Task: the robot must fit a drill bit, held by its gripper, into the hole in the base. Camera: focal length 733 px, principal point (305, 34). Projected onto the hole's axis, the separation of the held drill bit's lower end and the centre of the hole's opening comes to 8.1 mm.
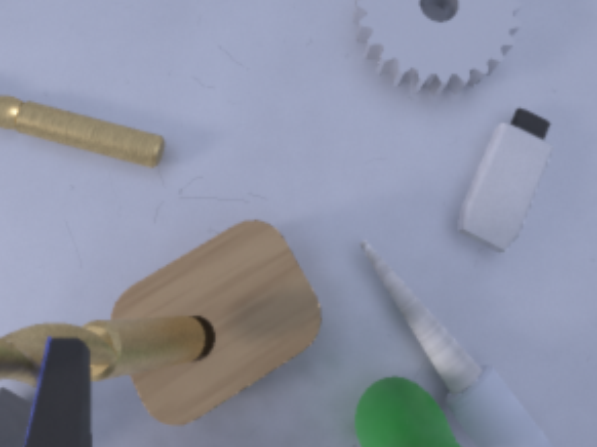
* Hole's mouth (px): (193, 338)
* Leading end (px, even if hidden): (185, 338)
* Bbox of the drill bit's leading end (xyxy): [169, 320, 202, 357]
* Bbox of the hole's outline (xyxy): [172, 315, 215, 361]
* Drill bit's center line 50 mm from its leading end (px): (79, 352)
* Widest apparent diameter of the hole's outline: 47 px
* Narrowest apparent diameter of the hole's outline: 42 px
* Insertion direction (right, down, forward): [-0.02, 0.34, 0.94]
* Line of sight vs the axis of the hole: 7 deg
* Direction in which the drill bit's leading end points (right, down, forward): [0.22, 0.33, 0.92]
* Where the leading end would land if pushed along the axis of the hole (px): (190, 337)
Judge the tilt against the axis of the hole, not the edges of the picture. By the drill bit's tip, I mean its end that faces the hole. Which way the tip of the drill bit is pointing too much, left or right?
It points too much to the right.
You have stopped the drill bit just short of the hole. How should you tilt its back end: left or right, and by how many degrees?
Right, 14°
